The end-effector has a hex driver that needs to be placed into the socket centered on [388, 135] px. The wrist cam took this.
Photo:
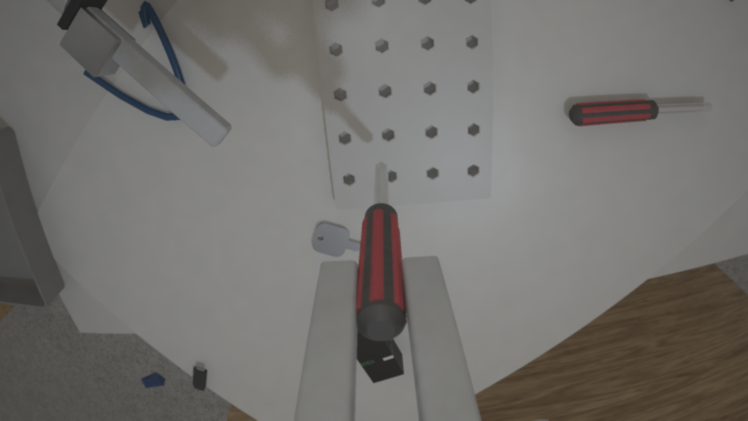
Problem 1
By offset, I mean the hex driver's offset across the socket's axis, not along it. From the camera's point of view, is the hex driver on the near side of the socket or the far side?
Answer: The far side.
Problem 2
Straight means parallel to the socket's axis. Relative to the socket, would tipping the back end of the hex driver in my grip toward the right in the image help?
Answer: Yes
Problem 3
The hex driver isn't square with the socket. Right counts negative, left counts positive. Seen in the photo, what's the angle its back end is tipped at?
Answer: 2°
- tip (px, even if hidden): [381, 167]
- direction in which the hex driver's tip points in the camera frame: [0.02, -0.44, 0.90]
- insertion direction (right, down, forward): [-0.01, -0.43, 0.90]
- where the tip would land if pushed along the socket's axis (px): [379, 152]
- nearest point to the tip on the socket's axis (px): [390, 148]
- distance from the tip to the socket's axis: 11.8 mm
